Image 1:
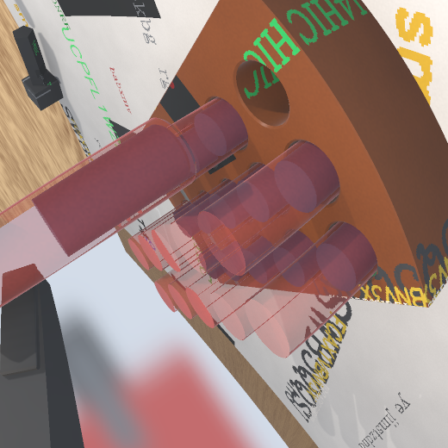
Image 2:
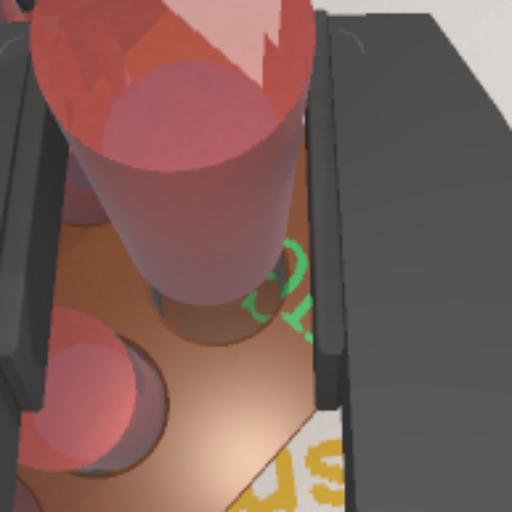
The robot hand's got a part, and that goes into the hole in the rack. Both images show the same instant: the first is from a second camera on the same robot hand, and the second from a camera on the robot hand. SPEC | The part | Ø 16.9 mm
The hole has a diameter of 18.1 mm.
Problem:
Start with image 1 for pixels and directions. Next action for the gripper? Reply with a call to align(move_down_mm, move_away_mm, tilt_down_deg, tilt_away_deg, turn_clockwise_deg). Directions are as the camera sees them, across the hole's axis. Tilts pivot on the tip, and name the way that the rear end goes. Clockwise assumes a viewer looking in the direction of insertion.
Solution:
align(-0.1, -0.3, 0, 0, 0)

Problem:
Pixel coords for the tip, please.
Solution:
(174,148)

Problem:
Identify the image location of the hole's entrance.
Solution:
(260,94)

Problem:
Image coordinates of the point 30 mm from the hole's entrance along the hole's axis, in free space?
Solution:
(172,149)

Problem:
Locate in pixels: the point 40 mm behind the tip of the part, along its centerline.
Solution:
(22,246)

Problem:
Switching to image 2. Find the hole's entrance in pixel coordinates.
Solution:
(215,272)

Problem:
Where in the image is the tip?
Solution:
(205,227)

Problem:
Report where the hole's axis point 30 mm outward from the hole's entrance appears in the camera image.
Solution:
(207,228)

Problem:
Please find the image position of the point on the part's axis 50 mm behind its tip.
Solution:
(180,78)

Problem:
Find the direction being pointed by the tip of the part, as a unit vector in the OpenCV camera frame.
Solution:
[-0.04, 0.31, 0.95]

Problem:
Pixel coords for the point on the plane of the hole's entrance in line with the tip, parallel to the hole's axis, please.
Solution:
(214,271)

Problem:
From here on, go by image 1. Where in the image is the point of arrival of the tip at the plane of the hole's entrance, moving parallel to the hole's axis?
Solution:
(260,95)
